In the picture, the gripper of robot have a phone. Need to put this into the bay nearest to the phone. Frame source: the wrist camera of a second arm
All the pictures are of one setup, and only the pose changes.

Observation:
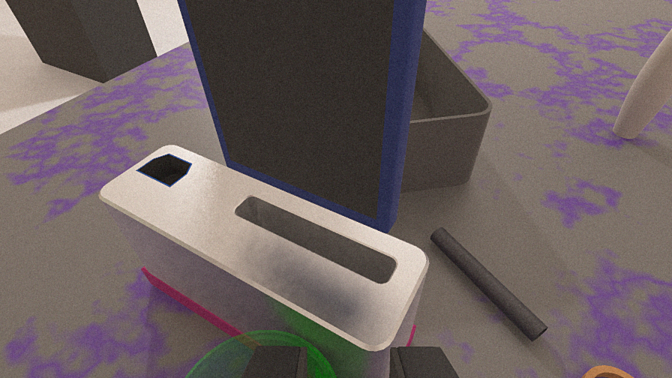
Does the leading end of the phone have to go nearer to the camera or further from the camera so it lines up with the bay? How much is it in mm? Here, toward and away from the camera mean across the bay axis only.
0 mm

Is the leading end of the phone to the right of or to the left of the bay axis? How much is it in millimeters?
0 mm

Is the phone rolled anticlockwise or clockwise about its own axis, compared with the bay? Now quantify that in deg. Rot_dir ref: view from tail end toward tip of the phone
0°
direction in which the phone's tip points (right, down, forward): [0.03, 0.72, 0.70]

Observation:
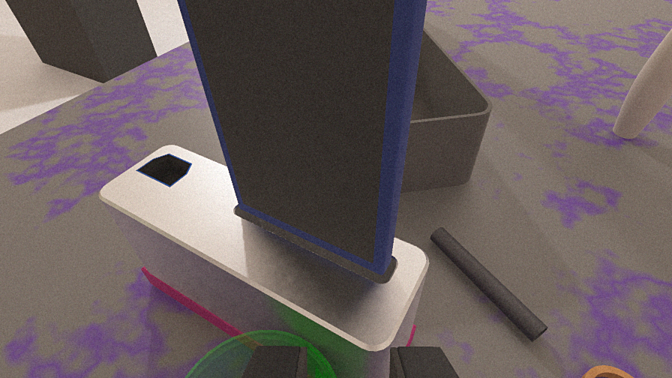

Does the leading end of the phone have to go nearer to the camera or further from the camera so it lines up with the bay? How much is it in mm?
0 mm

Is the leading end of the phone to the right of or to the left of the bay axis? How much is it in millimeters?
0 mm

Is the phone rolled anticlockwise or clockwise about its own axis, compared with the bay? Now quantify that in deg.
0°
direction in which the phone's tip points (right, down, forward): [0.03, 0.72, 0.70]

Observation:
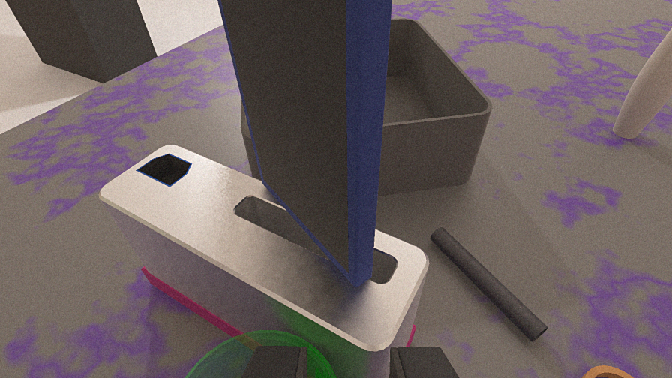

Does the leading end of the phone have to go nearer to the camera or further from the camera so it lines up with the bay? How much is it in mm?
nearer, 4 mm

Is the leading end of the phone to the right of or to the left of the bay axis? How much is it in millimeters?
right, 1 mm

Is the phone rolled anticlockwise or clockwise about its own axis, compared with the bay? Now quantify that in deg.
clockwise, 22°
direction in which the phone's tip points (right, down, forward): [0.03, 0.70, 0.72]

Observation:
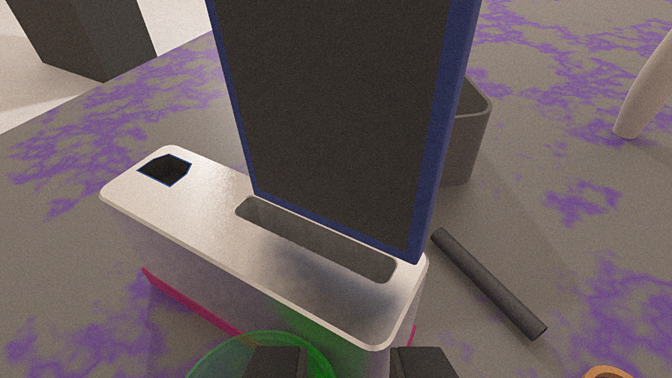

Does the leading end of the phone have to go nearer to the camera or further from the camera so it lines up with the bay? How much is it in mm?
further, 5 mm

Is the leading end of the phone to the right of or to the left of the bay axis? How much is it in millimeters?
right, 8 mm

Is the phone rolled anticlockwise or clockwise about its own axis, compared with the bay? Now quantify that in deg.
0°
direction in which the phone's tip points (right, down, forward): [0.03, 0.72, 0.70]

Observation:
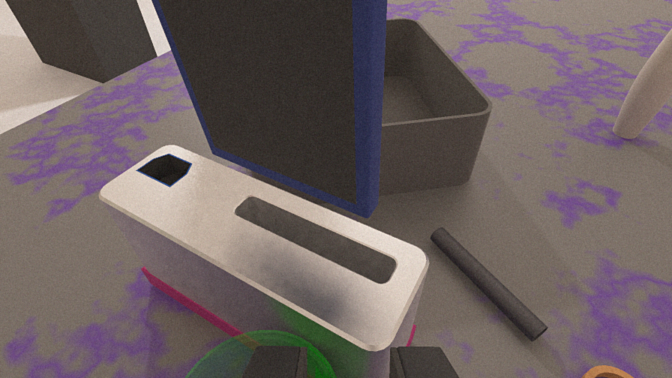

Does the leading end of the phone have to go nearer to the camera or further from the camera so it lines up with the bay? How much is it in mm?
nearer, 4 mm

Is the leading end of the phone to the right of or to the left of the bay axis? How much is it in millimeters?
left, 5 mm

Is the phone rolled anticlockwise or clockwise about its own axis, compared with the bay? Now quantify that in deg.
0°
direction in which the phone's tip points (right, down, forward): [0.06, 0.68, 0.73]

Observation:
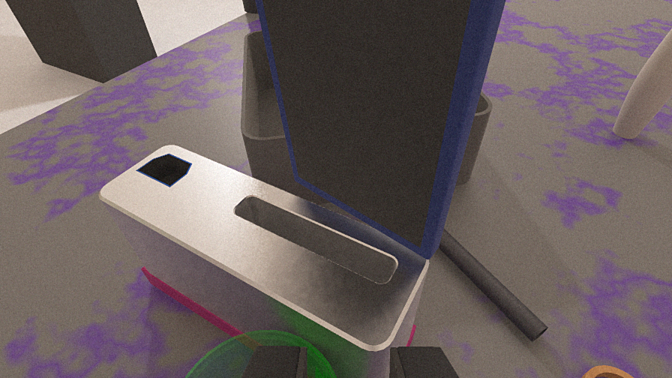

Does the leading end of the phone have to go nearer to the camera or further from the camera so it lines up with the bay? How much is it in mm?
nearer, 8 mm

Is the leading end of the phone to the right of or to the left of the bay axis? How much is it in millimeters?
right, 19 mm

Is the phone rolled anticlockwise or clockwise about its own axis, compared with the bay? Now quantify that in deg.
clockwise, 9°
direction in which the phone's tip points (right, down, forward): [0.07, 0.65, 0.75]

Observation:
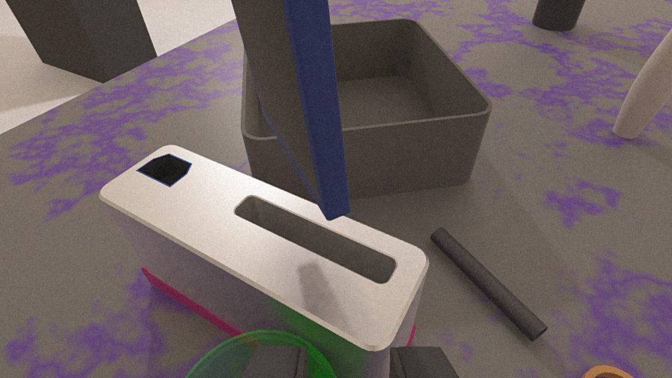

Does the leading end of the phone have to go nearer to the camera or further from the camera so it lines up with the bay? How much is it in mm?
nearer, 10 mm

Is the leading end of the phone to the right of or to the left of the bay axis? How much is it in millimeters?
0 mm

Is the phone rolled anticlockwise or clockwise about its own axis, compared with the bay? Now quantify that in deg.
clockwise, 35°
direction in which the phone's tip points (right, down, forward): [0.10, 0.70, 0.71]

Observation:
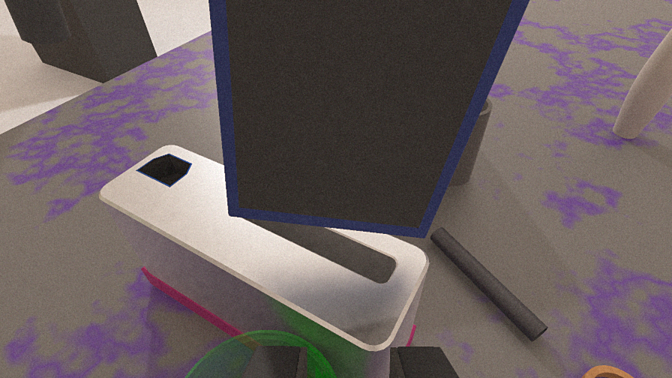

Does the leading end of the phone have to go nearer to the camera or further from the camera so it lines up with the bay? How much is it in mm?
further, 9 mm

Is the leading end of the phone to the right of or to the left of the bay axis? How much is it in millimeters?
right, 7 mm

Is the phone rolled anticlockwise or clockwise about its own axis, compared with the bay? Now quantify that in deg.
anticlockwise, 29°
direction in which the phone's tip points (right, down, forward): [-0.13, 0.74, 0.66]
